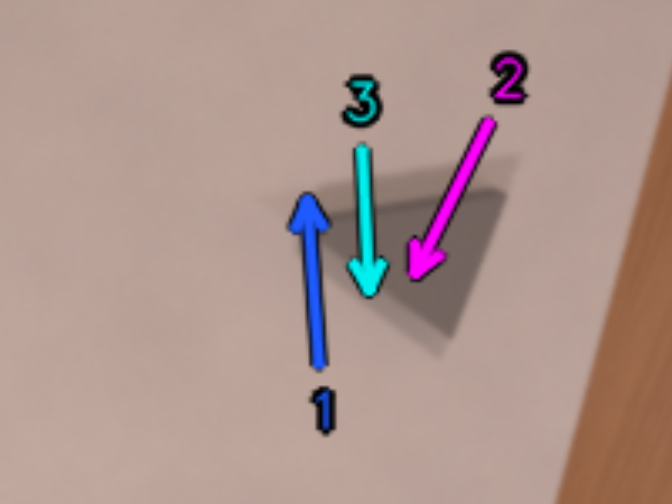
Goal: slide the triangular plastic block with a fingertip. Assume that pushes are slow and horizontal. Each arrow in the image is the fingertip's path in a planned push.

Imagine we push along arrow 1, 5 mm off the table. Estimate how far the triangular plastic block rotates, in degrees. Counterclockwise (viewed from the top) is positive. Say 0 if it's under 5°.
-21
